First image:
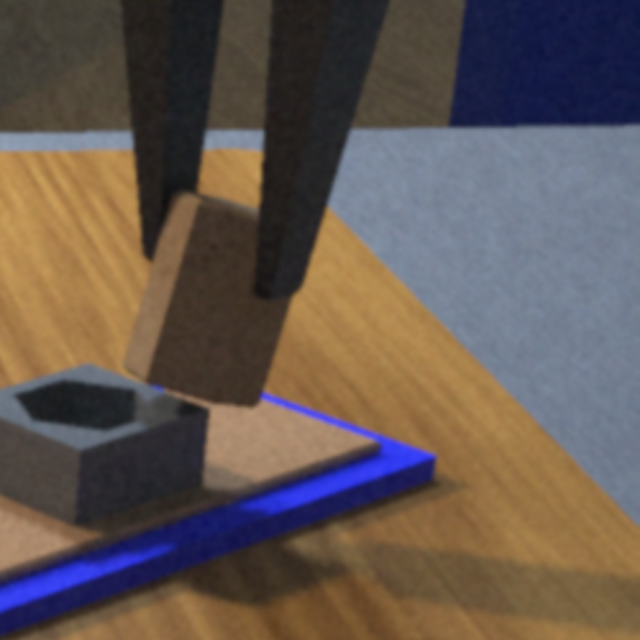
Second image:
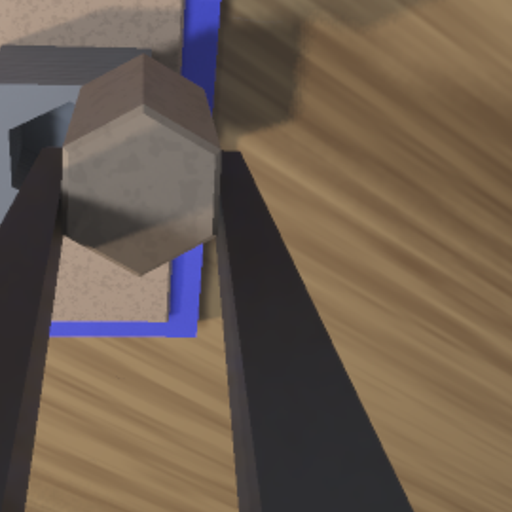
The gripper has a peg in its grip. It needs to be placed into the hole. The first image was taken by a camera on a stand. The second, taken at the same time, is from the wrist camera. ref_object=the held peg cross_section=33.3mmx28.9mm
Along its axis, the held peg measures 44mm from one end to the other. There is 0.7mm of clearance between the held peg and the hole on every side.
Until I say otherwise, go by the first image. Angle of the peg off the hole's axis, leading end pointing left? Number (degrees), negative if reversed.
11

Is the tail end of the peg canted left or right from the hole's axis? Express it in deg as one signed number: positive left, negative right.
-11

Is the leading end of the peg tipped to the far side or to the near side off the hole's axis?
Near side

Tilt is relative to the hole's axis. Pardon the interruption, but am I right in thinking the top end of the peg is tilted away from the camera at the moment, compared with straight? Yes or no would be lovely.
Yes

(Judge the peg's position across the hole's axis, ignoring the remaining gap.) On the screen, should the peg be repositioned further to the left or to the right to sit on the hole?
It should be repositioned further to the left.

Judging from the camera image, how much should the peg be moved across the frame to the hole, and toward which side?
23.8 mm toward the left
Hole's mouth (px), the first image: [84, 404]
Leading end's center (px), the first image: [189, 389]
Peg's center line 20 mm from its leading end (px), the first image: [213, 307]
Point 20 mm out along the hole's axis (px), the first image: [91, 324]
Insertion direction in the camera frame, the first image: [-0.01, 0.91, 0.42]
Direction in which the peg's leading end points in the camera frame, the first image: [-0.24, 0.94, 0.25]
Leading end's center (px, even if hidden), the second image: [141, 120]
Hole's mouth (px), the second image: [70, 160]
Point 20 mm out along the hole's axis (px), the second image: [62, 214]
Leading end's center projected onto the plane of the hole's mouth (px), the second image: [142, 107]
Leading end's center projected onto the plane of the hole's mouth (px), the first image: [186, 411]
